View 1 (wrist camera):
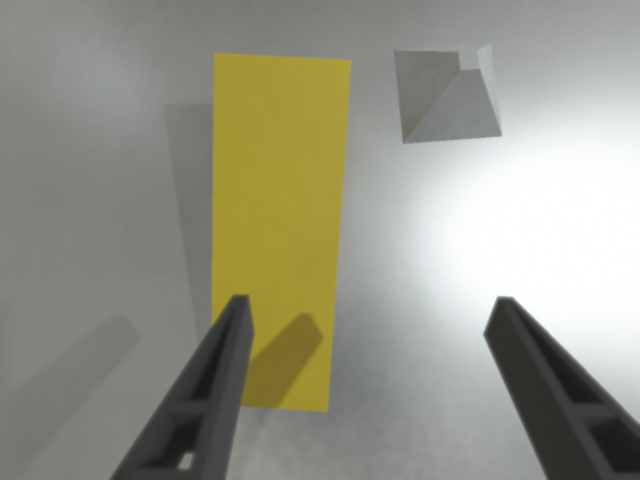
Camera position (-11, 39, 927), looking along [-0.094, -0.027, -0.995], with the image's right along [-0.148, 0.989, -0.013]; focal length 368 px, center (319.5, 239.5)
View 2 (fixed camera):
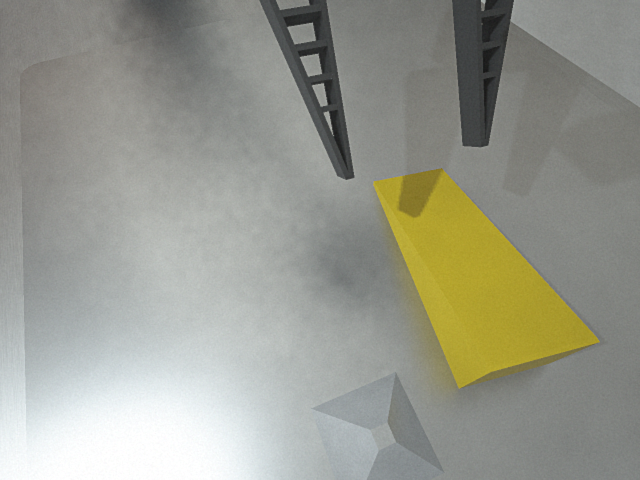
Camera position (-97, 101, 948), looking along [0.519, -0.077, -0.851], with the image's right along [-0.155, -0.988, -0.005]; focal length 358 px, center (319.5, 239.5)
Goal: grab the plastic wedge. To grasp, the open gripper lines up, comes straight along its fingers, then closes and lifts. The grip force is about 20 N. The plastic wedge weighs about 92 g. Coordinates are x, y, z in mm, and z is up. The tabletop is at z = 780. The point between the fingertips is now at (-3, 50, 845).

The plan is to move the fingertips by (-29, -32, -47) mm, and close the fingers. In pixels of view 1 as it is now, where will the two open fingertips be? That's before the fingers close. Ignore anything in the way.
(203, 206) and (349, 206)

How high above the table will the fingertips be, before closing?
18 mm

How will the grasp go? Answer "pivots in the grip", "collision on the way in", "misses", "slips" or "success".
success

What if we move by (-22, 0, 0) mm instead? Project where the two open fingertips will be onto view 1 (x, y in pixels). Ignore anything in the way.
(267, 217) and (499, 217)
